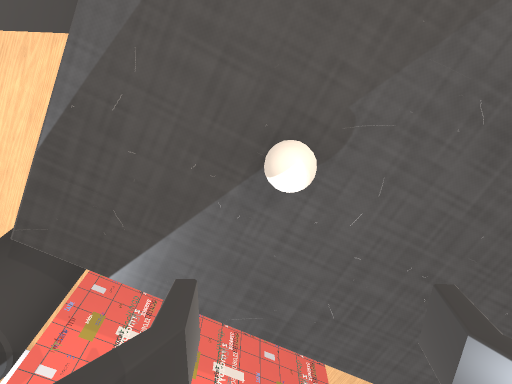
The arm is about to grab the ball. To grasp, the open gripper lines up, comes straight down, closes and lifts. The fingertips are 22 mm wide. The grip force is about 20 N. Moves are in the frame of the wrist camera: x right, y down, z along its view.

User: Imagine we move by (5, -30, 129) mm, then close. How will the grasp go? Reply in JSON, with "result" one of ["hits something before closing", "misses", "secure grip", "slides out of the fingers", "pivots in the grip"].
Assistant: {"result": "slides out of the fingers"}
